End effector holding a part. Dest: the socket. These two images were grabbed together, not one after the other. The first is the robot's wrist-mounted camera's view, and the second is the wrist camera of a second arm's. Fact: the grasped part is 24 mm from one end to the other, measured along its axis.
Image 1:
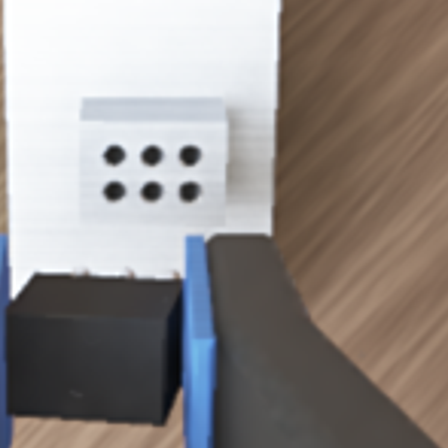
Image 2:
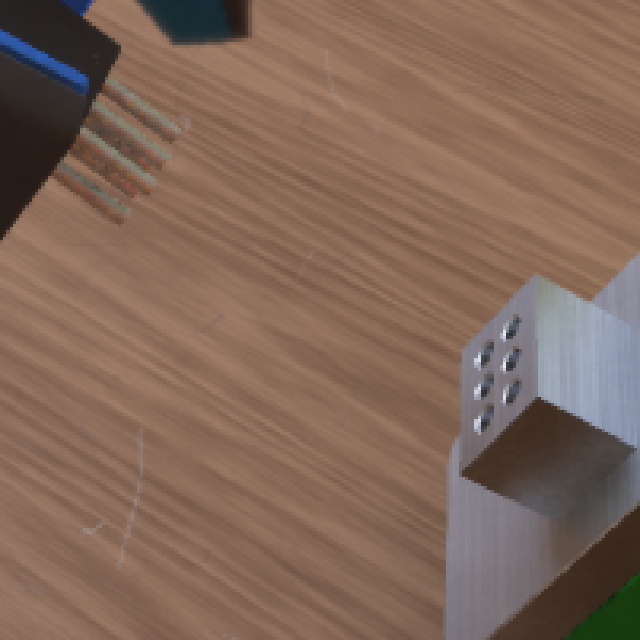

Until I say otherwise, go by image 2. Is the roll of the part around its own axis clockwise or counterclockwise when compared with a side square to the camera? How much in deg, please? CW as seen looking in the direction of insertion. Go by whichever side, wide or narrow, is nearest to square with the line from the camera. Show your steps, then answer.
Across its tip, its midline runs from [133, 195] to [167, 158]
Square to the camera, that would run from [132, 202] to [168, 152]
So it's rolled about 35° clockwise
=> Clockwise, 35°
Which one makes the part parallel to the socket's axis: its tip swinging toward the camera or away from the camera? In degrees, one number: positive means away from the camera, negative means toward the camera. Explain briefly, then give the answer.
If it were straight, the part would be seen about 76° from end-on
It's seen about 82° from end-on
Its back end leans 82 - 76 = 6° away from the camera, so its tip points toward the camera
=> 6
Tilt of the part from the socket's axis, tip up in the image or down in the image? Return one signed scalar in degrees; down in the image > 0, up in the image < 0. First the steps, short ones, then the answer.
Tip at [150, 177]
10 mm back along its center line: [72, 120]
If it were straight, that would be at [66, 132]
The difference has a component of 14.4 px up in the image
At about 9.69 px/mm, that's 14.4 / 9.69 = 1.5 mm
Its back end leans asin(1.5 / 10) = 9° that way, so its tip points down in the image
=> 9
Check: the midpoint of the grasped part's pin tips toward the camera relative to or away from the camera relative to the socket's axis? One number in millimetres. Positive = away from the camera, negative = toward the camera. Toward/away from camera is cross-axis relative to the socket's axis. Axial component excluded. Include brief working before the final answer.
Image 2: tip at [150, 177], socket at [498, 372]
Image 1: tip at [126, 297], socket at [152, 174]
Let g be the gap along the axis, d the offset away from image 2's camera, and s the offset downward in image 2
s ≈ -1.2 mm
In image 2 it looks 41.8 mm out along the axis: 0.91 g + 0.4 d = 41.8
In image 1 it looks -3.1 mm across the axis (right is positive): -0.81 d + 0.59 s = -3.1
Solving: g = 44.6 mm, d = 3.0 mm
=> 3.0
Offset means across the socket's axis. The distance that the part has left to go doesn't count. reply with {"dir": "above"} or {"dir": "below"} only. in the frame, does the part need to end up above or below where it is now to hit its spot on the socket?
{"dir": "below"}
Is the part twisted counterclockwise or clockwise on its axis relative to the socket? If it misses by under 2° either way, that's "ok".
ok
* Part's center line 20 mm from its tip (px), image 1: [92, 355]
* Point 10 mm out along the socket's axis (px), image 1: [152, 197]
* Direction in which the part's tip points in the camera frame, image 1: [0.17, -0.28, 0.95]
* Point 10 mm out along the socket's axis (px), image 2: [423, 333]
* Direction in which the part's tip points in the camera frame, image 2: [0.77, 0.58, 0.28]
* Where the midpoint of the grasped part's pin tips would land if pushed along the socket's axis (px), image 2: [493, 357]
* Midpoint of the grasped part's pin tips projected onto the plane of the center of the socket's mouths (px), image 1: [129, 180]
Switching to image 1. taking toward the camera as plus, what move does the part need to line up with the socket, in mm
+0.8 mm
